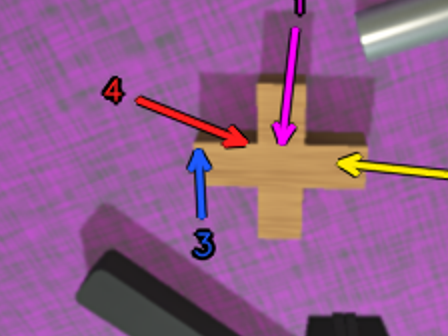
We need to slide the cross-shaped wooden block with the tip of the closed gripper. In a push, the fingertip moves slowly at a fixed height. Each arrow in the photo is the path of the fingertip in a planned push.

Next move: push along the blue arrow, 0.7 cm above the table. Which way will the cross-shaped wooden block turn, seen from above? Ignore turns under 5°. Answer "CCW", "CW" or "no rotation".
CW
